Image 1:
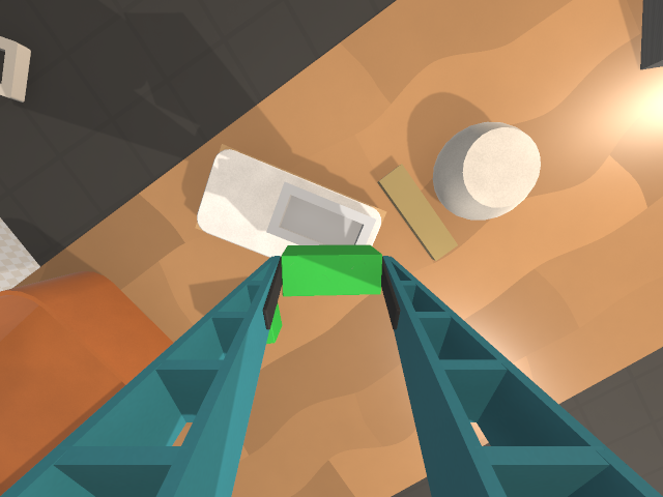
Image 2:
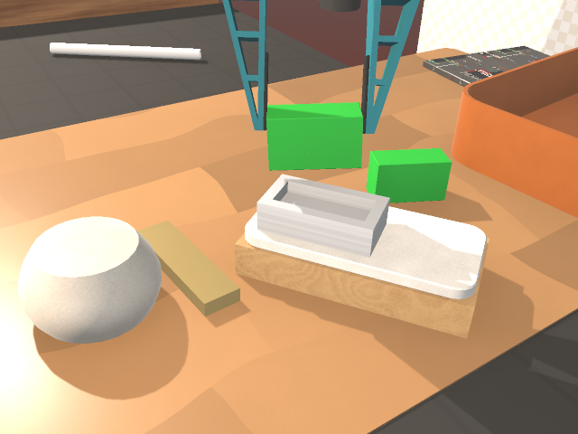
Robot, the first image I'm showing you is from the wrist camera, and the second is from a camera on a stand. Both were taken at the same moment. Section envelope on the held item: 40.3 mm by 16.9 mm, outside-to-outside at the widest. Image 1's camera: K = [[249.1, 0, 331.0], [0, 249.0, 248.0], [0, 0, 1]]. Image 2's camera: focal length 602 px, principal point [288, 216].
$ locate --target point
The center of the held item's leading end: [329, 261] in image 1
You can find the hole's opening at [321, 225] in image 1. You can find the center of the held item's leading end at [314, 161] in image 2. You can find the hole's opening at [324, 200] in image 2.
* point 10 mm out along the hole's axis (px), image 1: [320, 227]
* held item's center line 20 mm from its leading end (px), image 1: [331, 273]
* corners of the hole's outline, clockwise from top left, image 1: [290, 194], [364, 224], [350, 255], [278, 226]
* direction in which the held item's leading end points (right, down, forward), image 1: [-0.06, -0.18, 0.98]
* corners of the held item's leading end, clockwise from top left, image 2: [270, 154], [357, 151], [361, 168], [269, 171]
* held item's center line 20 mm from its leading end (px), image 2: [314, 119]
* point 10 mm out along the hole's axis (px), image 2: [325, 179]
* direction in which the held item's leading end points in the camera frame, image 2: [0.03, 0.86, 0.52]
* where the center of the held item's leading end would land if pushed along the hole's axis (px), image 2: [313, 180]
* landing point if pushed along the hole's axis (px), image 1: [329, 257]

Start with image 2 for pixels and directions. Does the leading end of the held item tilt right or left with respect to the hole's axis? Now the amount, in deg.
right, 4°

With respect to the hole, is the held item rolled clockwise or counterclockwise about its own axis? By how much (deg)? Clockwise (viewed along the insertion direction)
counterclockwise, 22°

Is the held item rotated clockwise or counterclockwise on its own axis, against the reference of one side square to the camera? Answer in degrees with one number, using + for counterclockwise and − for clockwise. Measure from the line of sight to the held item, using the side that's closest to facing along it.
2

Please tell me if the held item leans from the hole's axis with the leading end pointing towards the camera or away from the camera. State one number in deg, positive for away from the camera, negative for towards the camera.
-1

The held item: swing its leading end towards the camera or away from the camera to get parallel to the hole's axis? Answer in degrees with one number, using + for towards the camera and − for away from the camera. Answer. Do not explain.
-1

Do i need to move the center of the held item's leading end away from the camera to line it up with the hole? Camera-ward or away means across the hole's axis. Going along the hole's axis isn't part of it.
no

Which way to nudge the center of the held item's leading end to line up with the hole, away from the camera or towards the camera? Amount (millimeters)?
towards, 17 mm
